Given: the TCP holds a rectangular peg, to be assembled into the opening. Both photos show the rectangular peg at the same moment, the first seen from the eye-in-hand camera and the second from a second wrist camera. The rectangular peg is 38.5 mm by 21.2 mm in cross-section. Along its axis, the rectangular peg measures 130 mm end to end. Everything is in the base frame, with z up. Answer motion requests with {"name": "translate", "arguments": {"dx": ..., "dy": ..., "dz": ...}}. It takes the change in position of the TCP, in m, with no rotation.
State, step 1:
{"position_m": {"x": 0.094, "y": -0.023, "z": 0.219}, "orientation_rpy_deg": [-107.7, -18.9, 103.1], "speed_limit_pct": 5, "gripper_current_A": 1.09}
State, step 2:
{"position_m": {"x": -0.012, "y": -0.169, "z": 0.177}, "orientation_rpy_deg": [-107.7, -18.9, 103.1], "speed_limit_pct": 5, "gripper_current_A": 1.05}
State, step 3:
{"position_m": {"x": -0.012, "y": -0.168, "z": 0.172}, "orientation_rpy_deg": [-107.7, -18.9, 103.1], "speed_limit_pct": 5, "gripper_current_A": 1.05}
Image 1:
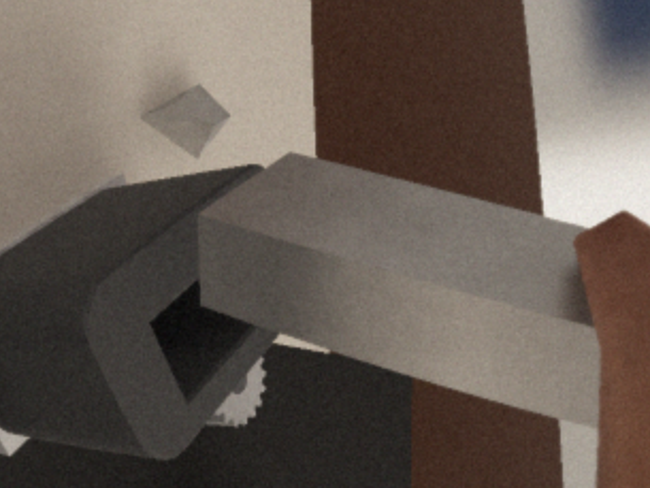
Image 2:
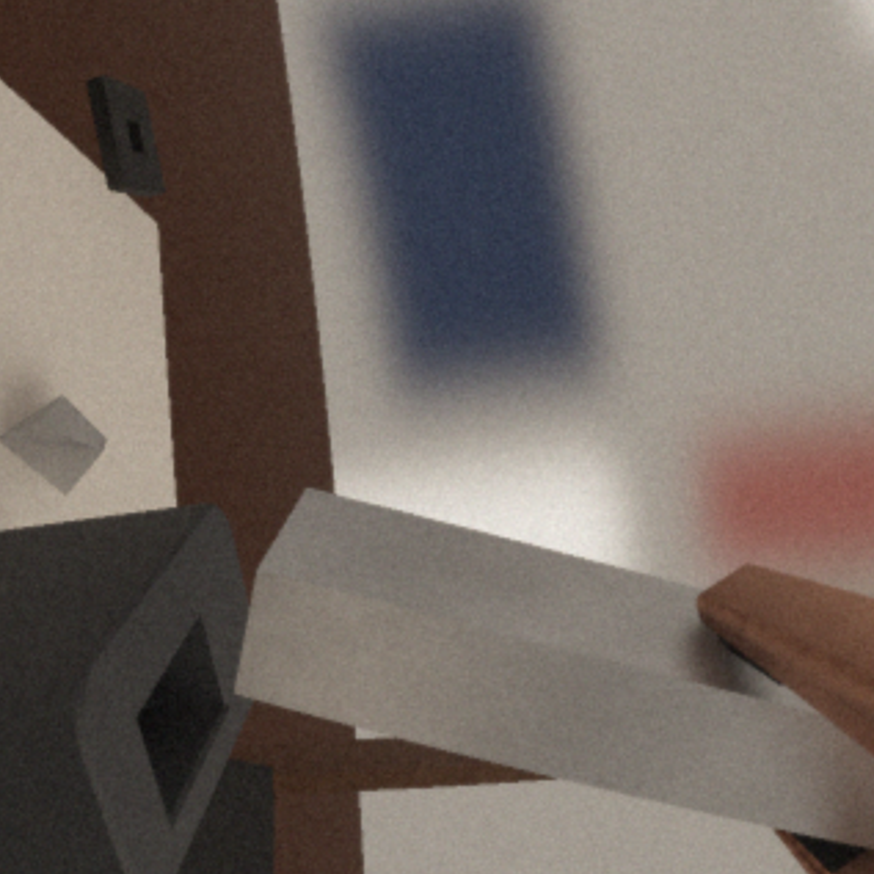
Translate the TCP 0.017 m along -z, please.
{"name": "translate", "arguments": {"dx": 0.000, "dy": 0.000, "dz": -0.017}}
